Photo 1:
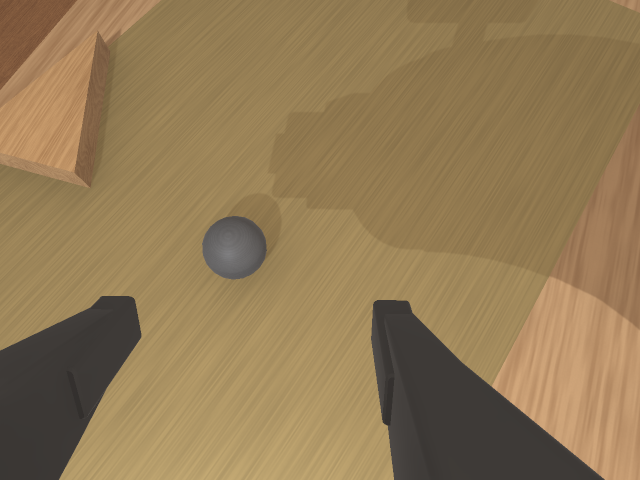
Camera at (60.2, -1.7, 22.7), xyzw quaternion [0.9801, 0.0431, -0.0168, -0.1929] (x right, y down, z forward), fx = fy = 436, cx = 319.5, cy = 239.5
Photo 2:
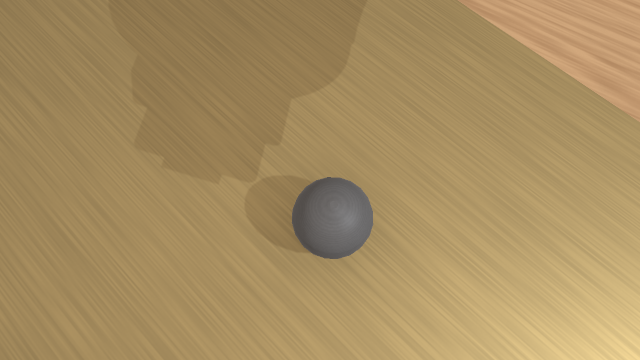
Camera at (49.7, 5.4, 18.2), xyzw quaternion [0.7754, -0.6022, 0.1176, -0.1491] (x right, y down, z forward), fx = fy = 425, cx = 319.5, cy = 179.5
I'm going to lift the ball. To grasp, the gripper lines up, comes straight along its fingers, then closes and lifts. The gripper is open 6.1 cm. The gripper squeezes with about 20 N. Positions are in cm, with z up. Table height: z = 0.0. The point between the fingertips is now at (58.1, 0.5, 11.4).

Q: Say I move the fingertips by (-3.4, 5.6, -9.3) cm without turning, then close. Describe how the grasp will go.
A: It's held firmly, and lifts cleanly.
